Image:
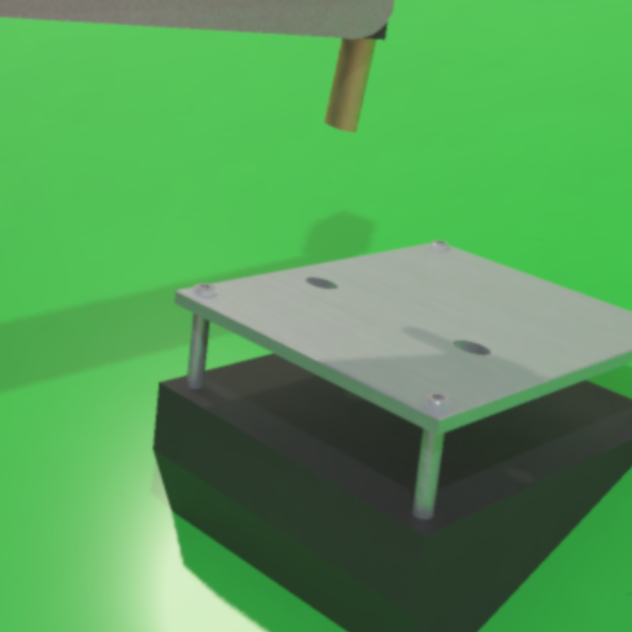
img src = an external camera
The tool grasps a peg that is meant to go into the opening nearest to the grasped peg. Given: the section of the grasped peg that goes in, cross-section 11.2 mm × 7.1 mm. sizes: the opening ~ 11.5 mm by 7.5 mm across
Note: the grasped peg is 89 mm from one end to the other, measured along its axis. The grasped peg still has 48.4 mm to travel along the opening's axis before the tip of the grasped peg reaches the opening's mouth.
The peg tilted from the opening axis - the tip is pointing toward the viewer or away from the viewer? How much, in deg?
3° away

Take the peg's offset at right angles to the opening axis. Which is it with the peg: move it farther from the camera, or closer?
Move it farther from the camera, 4.7 mm.

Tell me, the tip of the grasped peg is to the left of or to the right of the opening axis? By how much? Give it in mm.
0.2 mm right

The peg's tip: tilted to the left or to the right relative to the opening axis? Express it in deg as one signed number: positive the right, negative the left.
-5

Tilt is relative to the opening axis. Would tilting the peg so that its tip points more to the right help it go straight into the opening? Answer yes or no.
yes

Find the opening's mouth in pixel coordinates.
[321, 283]

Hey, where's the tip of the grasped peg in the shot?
[340, 126]

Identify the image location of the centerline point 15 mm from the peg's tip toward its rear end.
[351, 75]

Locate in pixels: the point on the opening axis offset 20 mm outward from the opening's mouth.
[328, 218]

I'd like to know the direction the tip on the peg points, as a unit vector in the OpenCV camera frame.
[-0.22, 0.95, 0.21]

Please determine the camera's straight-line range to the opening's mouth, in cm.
35.5 cm

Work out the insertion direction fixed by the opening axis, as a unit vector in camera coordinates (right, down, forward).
[-0.13, 0.98, 0.17]

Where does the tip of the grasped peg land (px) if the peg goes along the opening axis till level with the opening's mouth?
[321, 288]

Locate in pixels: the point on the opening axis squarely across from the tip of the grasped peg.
[339, 123]

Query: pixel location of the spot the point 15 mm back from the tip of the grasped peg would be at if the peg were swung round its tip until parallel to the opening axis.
[346, 74]
